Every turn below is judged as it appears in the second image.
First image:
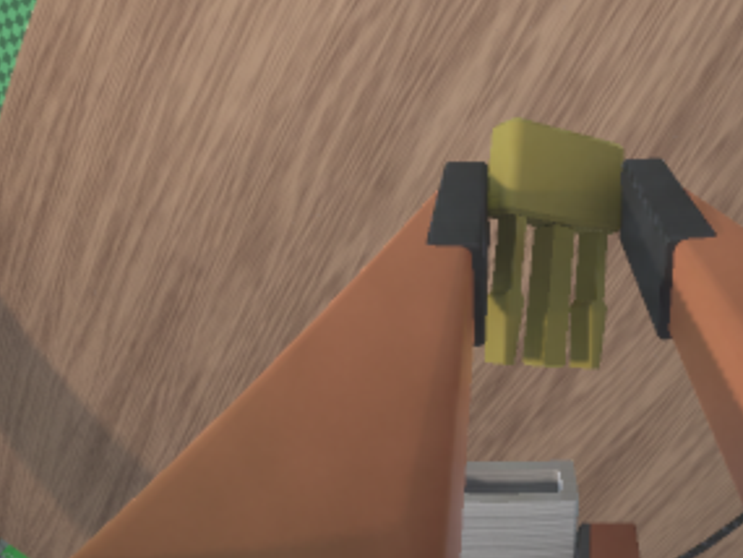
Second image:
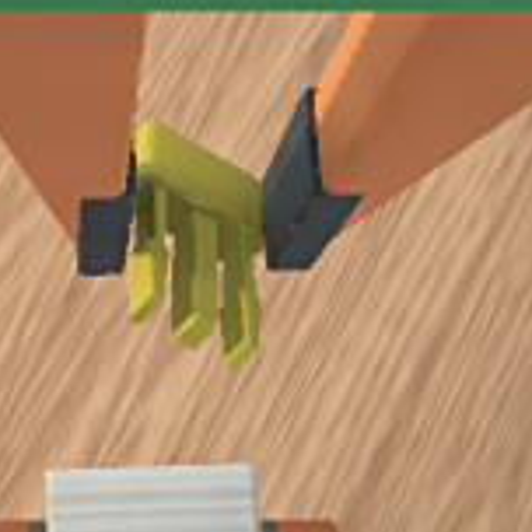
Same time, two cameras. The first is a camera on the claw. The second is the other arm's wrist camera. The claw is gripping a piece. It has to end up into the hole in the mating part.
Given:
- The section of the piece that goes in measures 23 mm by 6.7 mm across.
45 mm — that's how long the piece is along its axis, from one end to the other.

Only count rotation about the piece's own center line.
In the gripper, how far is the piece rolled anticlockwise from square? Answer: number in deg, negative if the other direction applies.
-31.7
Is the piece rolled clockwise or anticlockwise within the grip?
Clockwise
